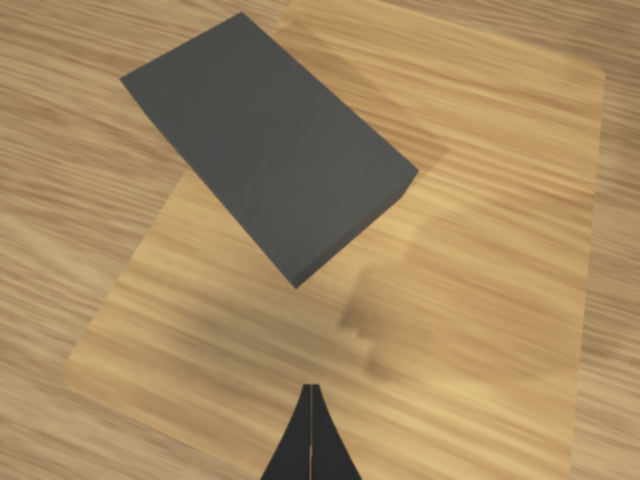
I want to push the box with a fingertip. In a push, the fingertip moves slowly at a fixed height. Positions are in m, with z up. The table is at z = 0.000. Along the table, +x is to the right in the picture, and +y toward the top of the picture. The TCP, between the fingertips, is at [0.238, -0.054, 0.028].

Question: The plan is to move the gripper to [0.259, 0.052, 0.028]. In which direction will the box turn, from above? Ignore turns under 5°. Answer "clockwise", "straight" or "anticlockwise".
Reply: anticlockwise

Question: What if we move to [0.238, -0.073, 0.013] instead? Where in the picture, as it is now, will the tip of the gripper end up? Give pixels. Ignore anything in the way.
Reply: [310, 430]

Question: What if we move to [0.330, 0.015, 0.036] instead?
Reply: [506, 230]
